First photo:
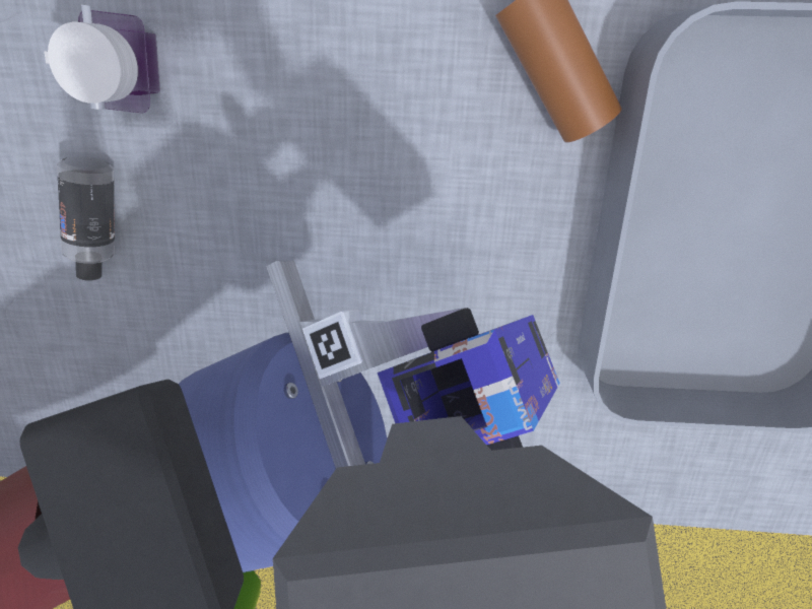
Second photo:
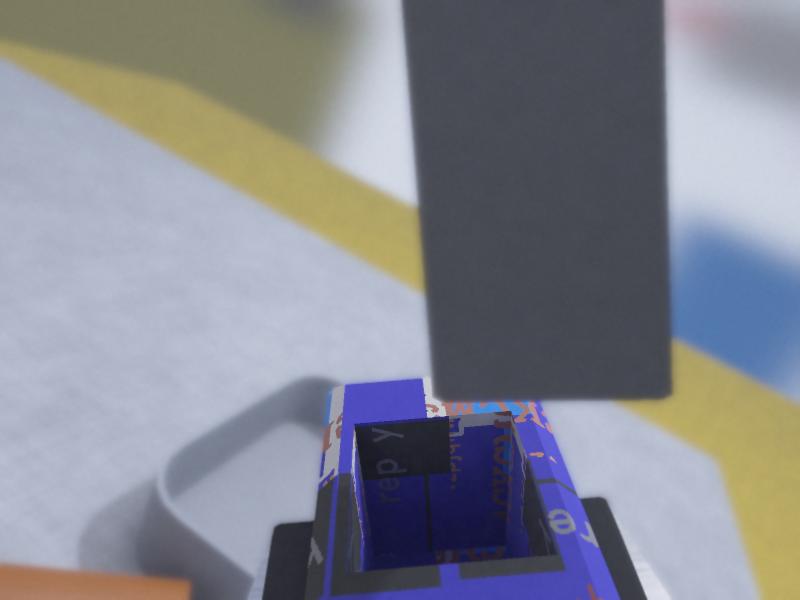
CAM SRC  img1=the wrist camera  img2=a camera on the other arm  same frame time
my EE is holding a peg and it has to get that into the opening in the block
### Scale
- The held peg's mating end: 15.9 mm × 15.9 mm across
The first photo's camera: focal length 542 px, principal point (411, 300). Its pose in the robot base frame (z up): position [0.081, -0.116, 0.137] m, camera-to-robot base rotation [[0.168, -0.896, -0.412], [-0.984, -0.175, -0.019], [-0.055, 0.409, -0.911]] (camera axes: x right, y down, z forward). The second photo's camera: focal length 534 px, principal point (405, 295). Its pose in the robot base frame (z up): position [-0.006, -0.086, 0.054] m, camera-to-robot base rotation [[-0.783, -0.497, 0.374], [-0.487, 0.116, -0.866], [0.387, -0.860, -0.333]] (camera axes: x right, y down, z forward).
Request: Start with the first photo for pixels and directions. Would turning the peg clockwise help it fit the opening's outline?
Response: No.
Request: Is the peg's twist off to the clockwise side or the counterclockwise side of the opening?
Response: clockwise
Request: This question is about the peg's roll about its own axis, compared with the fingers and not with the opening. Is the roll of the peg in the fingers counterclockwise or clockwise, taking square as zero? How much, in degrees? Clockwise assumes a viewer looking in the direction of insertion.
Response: Counterclockwise, 2.2°
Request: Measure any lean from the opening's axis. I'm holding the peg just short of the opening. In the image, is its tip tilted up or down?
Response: Down
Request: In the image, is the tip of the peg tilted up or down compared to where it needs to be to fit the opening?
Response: down
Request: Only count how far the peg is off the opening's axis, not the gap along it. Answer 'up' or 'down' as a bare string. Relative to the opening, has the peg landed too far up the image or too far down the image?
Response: down
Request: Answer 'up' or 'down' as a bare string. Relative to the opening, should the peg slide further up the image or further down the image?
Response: up
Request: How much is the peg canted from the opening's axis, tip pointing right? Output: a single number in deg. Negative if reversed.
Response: -20.4
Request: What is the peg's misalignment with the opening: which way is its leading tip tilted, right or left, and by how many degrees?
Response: Left, 20.4 degrees
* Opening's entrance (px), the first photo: (442, 402)
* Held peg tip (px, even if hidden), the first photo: (430, 455)
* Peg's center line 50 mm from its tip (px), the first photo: (442, 518)
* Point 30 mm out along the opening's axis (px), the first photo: (397, 434)
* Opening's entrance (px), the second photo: (441, 479)
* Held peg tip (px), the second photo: (544, 371)
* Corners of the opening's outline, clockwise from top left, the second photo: (354, 423), (511, 410), (557, 554), (346, 572)
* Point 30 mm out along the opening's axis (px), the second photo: (427, 186)
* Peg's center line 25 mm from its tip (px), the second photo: (527, 56)
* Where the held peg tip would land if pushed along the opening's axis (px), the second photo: (535, 487)
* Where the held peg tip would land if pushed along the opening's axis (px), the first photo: (448, 438)
